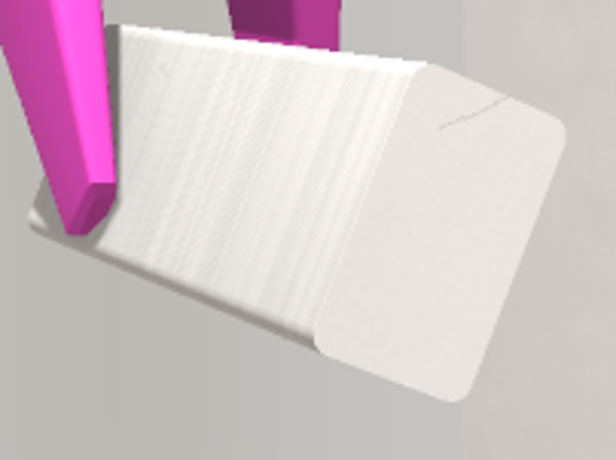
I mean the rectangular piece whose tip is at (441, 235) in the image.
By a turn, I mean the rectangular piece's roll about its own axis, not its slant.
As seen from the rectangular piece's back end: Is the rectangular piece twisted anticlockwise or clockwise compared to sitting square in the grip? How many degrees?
Anticlockwise, 20.3°
